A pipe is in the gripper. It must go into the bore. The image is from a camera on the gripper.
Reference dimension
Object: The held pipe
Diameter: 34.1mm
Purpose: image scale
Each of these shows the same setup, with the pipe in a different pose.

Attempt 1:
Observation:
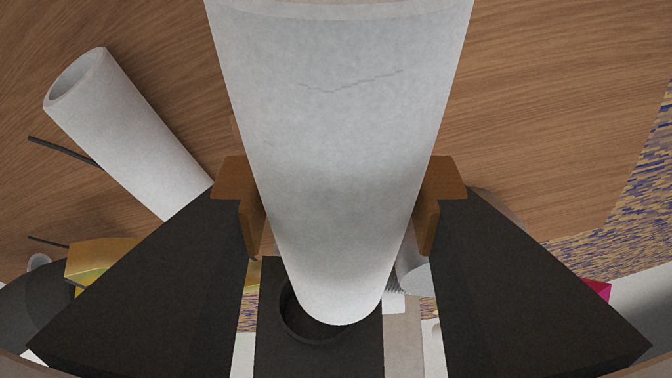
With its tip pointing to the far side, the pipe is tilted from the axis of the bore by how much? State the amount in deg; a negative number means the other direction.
0.0
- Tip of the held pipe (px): (338, 281)
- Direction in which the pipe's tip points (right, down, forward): [0.00, 0.56, 0.83]
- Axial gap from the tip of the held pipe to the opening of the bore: 25.9 mm

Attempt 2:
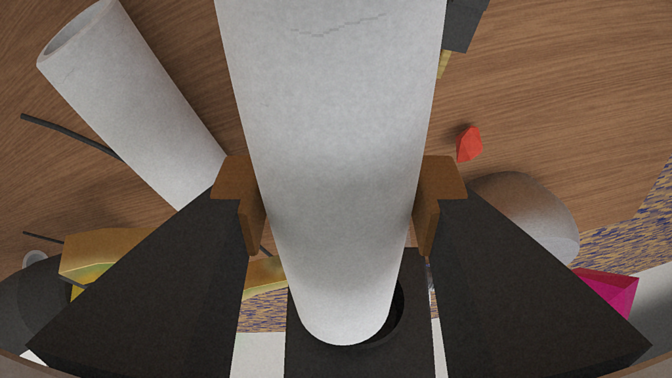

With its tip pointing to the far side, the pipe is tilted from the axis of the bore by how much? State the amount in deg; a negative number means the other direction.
-7.7
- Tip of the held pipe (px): (343, 301)
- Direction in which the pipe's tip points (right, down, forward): [0.03, 0.67, 0.74]
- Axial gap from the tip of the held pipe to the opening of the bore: 4.6 mm

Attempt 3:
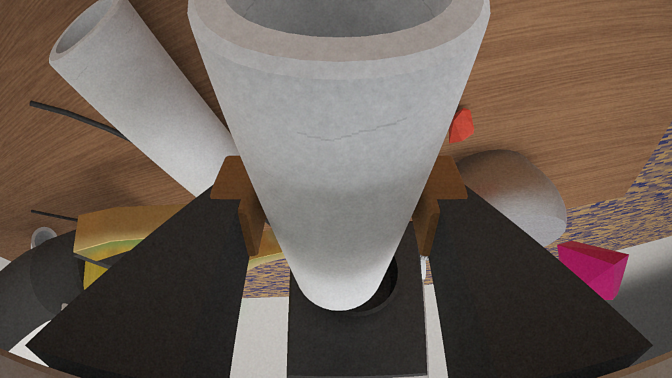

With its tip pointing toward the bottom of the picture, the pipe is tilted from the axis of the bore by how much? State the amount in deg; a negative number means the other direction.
0.0
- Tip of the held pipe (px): (338, 267)
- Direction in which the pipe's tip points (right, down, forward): [0.00, 0.48, 0.88]
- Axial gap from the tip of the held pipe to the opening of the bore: 10.4 mm

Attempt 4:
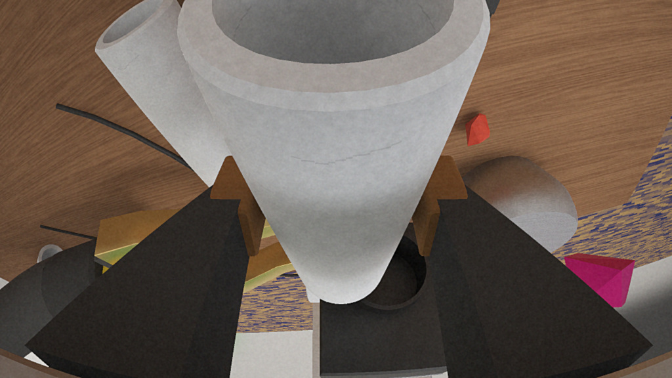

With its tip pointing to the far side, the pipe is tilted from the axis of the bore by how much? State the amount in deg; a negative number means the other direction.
+8.2
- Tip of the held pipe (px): (341, 260)
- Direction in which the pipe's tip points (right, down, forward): [0.01, 0.44, 0.90]
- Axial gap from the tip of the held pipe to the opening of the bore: 13.1 mm
